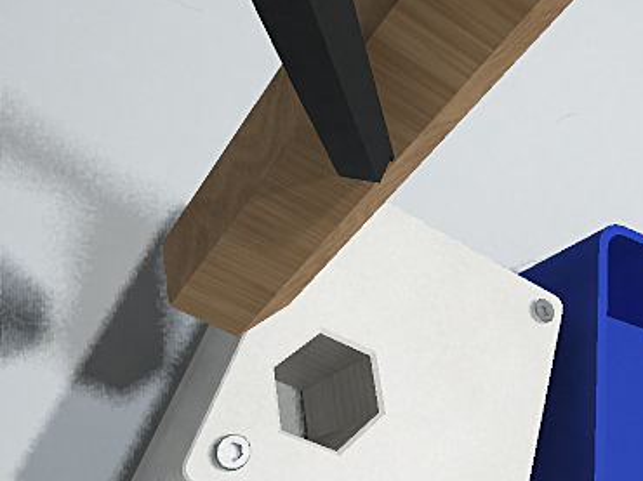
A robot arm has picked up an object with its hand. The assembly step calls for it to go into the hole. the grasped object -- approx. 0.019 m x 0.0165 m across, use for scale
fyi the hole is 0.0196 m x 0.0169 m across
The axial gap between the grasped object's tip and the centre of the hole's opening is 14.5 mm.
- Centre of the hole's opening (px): (329, 389)
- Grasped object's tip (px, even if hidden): (225, 277)
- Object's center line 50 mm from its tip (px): (408, 49)
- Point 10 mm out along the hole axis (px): (356, 376)
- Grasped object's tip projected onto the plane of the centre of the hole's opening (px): (195, 306)

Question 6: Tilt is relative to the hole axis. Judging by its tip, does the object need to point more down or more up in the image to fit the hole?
up

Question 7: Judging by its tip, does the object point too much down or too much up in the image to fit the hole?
down

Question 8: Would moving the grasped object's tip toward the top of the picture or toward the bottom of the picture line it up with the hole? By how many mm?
Down, 9.1 mm

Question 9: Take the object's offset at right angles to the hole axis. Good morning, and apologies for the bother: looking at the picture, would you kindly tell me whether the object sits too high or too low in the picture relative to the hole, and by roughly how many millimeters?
Too high, by 9.1 mm

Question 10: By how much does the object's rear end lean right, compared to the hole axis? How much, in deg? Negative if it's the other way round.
1

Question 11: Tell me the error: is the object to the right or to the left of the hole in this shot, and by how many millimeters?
To the left, 23.3 millimeters
